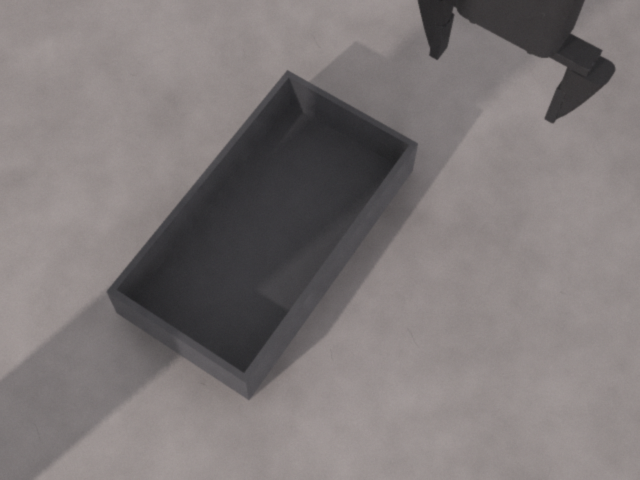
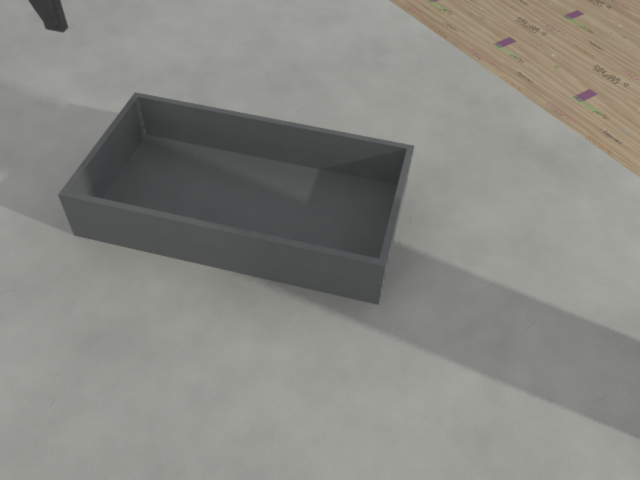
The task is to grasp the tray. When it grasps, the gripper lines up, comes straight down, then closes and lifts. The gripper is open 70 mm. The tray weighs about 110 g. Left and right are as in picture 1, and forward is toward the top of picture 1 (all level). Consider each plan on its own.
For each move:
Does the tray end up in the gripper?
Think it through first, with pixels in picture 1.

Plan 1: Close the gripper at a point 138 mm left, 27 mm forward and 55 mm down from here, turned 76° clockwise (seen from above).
Open fingertips: [238, 139] and [279, 52]
Their height above the table: 25 mm
Way in: a finger hits the tray at [231, 138].
Answer: No

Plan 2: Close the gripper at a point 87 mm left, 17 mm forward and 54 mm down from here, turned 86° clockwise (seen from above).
Open fingertips: [311, 149] and [366, 67]
Their height above the table: 26 mm
Way in: clear.
The fingers overlap it by 8 mm from their tips.
Width at the pads: 4 mm
Once gripped, the pads press on it head-on.
Weight: about 110 g
Center of mass: [269, 231], 89 mm horizontally from the middle of where it's gripped
The pads can hold that.
Answer: Yes

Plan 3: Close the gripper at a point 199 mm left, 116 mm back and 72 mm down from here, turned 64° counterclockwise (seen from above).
Open fingertips: [96, 342] and [203, 286]
Their height above the table: 8 mm
Way in: clear.
The fingers overlap it by 26 mm from their tips.
Width at the pads: 9 mm
Once gripped, the pads press on it head-on.
Weight: about 110 g
Center of mass: [269, 231], 94 mm horizontally from the middle of where it's gripped
The pads can hold that.
Answer: Yes

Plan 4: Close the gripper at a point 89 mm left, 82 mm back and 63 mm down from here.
Open fingertips: [289, 226] and [387, 287]
Their height above the table: 17 mm
Way in: clear.
The fingers overlap it by 17 mm from their tips.
Width at the pads: 3 mm
Once gripped, the pads press on it head-on.
Weight: about 110 g
Center of mass: [269, 231], 47 mm horizontally from the middle of where it's gripped
The pads can hold that.
Answer: Yes

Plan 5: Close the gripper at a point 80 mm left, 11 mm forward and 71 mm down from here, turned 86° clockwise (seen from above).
Open fingertips: [323, 171] and [376, 90]
Their height above the table: 8 mm
Way in: clear.
The fingers overlap it by 25 mm from their tips.
Width at the pads: 4 mm
Once gripped, the pads press on it head-on.
Weight: about 110 g
Center of mass: [269, 231], 89 mm horizontally from the middle of where it's gripped
The pads can hold that.
Answer: Yes
